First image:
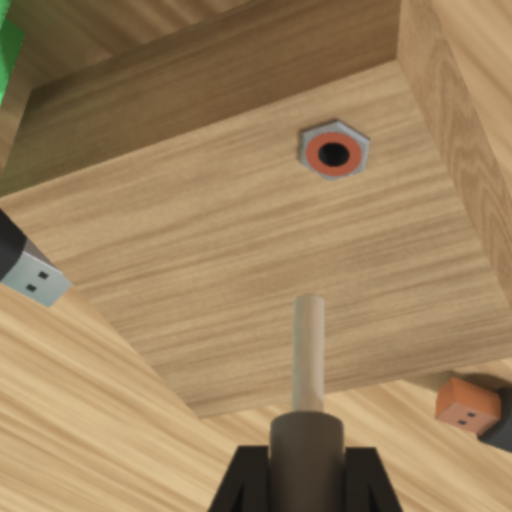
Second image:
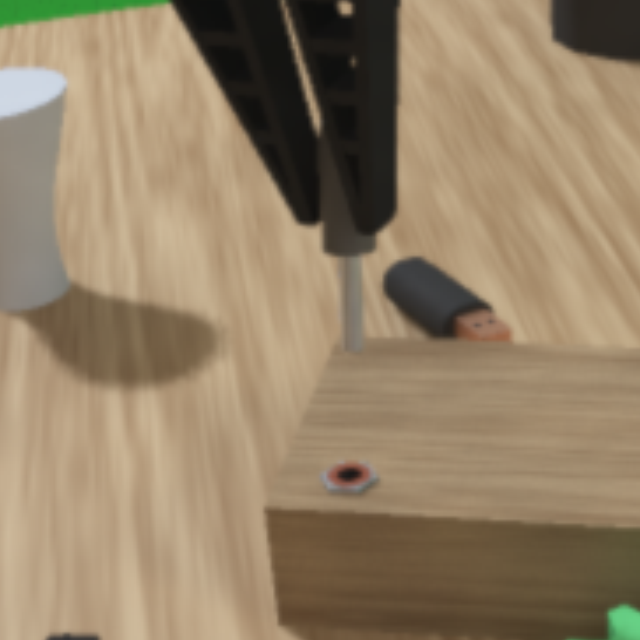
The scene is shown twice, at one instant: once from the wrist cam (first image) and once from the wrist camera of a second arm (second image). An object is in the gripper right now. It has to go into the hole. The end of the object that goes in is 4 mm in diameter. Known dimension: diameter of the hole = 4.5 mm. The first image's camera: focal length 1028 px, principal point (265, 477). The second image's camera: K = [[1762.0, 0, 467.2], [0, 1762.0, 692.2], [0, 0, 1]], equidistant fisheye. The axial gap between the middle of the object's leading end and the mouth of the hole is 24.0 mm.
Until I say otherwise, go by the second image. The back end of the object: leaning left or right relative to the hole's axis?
Right

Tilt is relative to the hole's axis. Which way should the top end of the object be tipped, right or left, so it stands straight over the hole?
It should be tipped left.

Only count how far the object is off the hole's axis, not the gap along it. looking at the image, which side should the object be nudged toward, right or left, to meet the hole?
left

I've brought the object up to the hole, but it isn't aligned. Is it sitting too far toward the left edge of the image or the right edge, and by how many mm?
The right edge, 2.4 mm

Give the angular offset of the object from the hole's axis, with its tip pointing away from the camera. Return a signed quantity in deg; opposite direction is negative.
-10

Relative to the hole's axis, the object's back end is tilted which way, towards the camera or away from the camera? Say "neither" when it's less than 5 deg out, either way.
Away

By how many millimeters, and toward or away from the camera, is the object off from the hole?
1.1 mm away from the camera.

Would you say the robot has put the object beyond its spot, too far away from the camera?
Yes
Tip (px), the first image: (308, 298)
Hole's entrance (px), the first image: (333, 154)
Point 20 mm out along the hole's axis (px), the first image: (320, 263)
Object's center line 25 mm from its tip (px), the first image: (306, 479)
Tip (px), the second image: (353, 351)
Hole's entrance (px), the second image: (349, 474)
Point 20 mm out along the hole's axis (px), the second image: (341, 376)
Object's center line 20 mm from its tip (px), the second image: (348, 238)
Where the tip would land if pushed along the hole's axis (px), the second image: (362, 470)
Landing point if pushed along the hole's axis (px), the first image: (325, 167)

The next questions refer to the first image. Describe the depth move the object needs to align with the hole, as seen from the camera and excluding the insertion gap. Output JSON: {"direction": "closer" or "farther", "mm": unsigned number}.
{"direction": "closer", "mm": 2.5}
